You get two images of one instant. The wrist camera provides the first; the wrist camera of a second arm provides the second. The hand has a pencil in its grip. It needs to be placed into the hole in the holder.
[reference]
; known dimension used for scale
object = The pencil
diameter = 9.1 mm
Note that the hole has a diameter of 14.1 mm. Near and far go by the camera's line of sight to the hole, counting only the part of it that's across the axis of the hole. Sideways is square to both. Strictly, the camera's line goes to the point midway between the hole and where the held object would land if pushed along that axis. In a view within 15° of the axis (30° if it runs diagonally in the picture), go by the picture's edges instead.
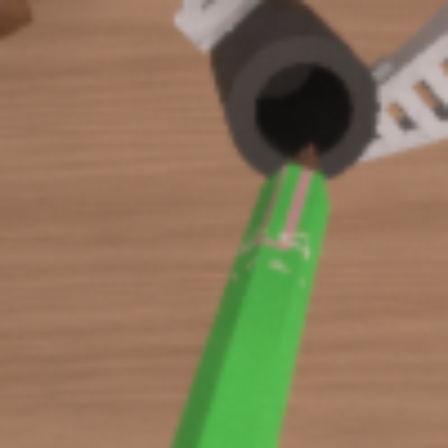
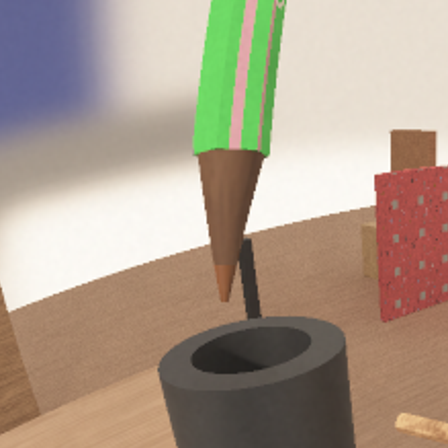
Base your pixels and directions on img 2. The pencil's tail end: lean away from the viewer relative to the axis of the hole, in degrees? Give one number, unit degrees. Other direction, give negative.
12
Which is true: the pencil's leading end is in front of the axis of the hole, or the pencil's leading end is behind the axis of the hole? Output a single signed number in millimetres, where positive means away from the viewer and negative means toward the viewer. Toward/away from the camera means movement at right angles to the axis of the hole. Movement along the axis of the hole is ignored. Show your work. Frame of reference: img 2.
Img 2: leading end at [224, 302], hole at [250, 347]
Img 1: leading end at [310, 148], hole at [303, 111]
Let g be the gap along the axis, d the offset away from img 2's camera, and s the offset to the right in img 2
s ≈ -2.2 mm
In img 2 it looks 5.8 mm out along the axis: 0.94 g + 0.34 d + 0.01 s = 5.8
In img 1 it looks -1.7 mm across the axis (right is positive): -0.82 d - 0.58 s = -1.7
Solving: g = 4.9 mm, d = 3.6 mm
Final answer: 3.6
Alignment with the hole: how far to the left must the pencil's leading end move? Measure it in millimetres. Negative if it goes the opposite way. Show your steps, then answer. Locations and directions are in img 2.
Leading end at [224, 302], hole at [250, 347]
Gap along the axis ≈ 4.8 mm
Pushed straight in, it lands at [230, 340]
Its miss has a component of 18.5 px to the left
Scale that way ≈ 8.52 px/mm
Offset = 18.5 / 8.52 = 2.2 mm
Final answer: -2.2
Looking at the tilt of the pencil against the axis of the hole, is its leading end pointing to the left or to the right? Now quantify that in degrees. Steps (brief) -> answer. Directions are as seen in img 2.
Leading end at [224, 302]
30 mm back along its center line: [241, 52]
If it were straight, that would be at [200, 40]
The difference has a component of 41.9 px to the right
At about 8.97 px/mm, that's 41.9 / 8.97 = 4.7 mm
Its tail end leans asin(4.7 / 30) = 9° that way, so its leading end points to the left
Final answer: 9° left
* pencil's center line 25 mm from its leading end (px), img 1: [288, 221]
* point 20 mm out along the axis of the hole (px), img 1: [322, 144]
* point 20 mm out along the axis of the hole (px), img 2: [229, 169]
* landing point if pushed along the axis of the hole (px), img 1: [306, 140]
